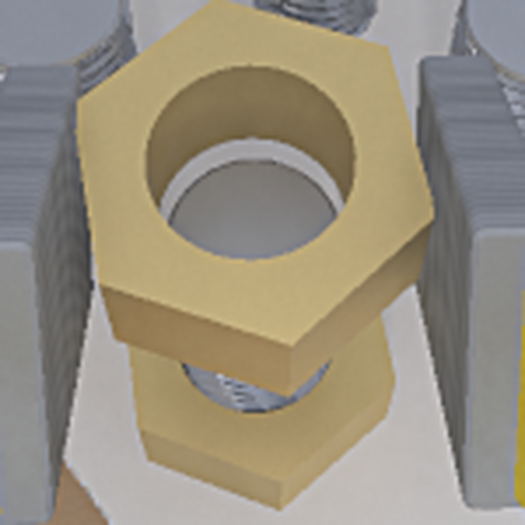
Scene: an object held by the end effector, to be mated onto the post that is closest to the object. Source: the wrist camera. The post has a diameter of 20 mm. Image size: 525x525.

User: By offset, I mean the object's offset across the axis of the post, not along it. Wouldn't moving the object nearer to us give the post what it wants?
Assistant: Yes

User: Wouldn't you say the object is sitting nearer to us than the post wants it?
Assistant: No

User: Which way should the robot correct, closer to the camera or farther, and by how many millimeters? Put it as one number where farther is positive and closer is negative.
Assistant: -1 mm
